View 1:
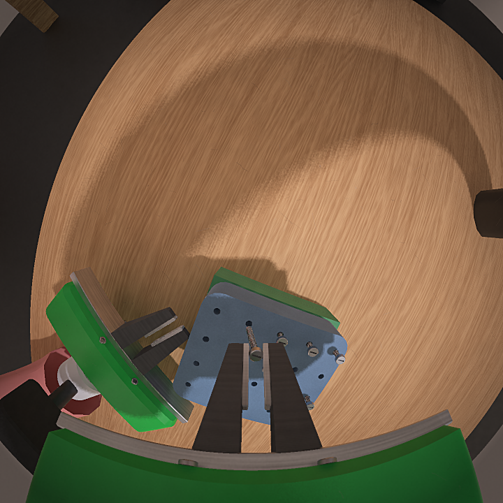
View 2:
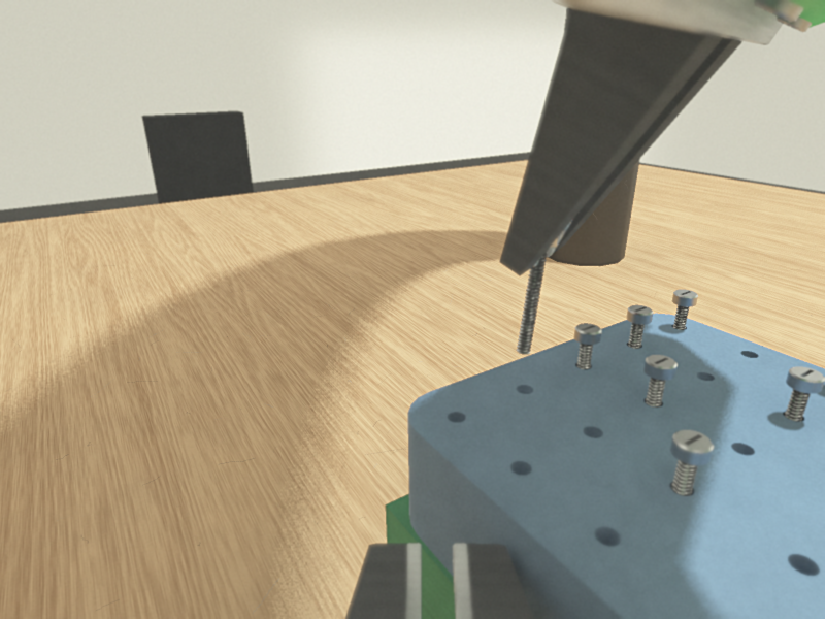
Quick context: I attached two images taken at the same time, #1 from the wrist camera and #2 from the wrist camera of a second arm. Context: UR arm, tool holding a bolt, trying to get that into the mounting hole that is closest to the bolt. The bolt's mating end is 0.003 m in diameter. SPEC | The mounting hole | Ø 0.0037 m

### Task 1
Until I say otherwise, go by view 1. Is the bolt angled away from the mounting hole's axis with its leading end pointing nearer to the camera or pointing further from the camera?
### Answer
Nearer
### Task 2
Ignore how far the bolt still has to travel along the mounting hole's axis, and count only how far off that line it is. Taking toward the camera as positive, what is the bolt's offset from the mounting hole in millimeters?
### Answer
1 mm
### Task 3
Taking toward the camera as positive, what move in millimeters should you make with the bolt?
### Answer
-1 mm
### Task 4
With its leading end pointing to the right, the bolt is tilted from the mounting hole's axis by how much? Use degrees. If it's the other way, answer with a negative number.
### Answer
-8
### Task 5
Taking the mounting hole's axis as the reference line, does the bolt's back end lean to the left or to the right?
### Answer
Right
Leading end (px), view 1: x=248, y=328
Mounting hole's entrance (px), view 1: x=249, y=323
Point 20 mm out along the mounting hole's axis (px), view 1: x=248, y=341
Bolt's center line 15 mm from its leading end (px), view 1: x=252, y=343
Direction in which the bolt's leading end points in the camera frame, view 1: [-0.11, -0.12, 0.99]
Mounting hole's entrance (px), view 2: x=524, y=389
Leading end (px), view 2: x=523, y=351
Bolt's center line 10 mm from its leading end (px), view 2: x=530, y=306
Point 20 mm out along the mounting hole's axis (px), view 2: x=532, y=302
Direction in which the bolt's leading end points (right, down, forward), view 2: [-0.09, 0.94, 0.32]
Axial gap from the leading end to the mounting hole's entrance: 9 mm
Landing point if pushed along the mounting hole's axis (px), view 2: x=520, y=388
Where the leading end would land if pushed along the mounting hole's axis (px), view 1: x=248, y=322
